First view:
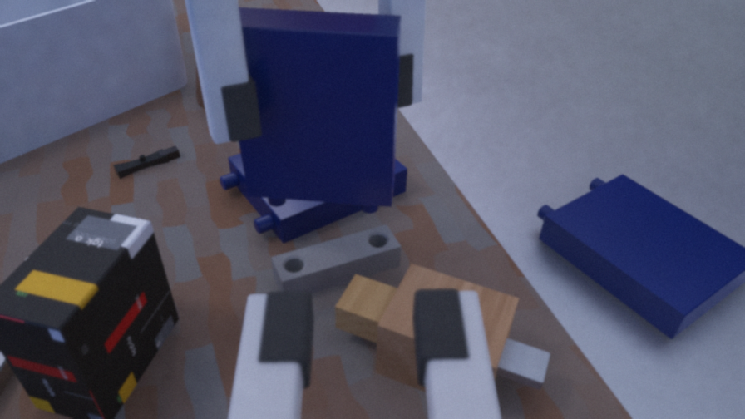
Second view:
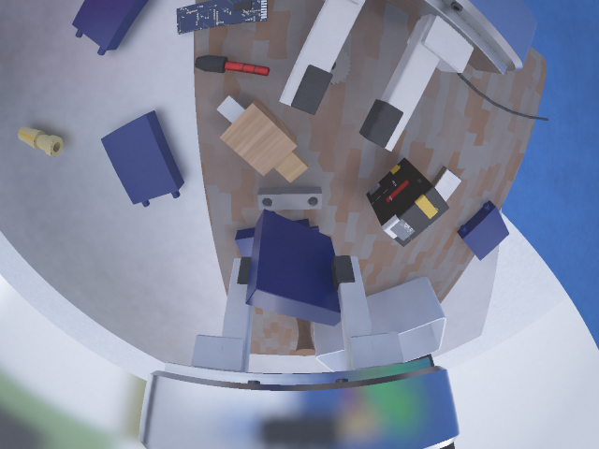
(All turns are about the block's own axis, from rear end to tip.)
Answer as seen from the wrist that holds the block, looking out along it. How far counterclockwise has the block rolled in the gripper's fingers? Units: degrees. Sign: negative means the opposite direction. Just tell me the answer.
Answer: -30
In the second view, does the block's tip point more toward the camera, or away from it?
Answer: Away
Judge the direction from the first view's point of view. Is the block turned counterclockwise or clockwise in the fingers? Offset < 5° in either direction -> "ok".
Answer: Clockwise
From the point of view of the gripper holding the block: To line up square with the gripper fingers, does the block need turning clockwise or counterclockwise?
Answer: Counterclockwise
